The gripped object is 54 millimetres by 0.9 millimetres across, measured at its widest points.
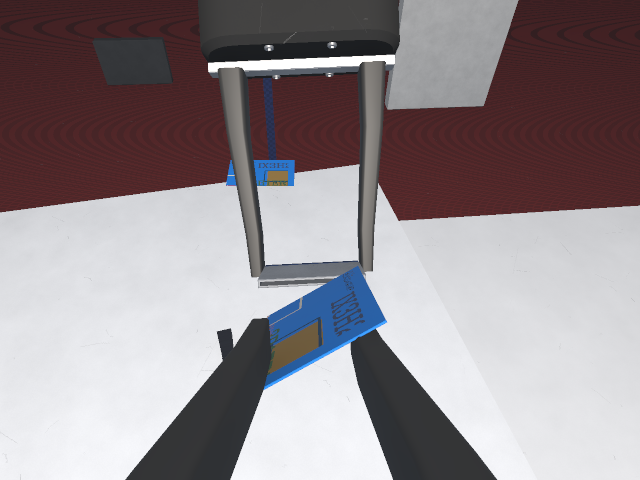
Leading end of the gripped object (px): (312, 291)
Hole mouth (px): (312, 281)
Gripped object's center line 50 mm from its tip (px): (312, 324)
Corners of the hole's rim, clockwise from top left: (260, 281), (363, 276), (363, 280), (260, 286)
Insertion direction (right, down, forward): [-0.02, -0.15, 0.99]
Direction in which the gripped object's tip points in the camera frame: [-0.02, -0.15, 0.99]
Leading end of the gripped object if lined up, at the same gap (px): (312, 285)
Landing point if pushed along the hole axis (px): (312, 287)
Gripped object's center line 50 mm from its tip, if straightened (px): (312, 324)

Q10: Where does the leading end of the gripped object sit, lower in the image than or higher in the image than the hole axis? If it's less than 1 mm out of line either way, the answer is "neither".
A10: Lower

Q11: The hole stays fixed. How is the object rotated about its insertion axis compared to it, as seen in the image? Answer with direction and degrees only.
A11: counterclockwise 27 degrees

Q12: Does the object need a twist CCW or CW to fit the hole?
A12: It needs a 27° twist CW.

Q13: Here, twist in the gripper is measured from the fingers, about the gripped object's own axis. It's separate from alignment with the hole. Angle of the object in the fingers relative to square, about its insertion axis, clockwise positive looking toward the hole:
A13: -27°

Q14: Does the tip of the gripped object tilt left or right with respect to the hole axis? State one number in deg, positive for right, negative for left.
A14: 0
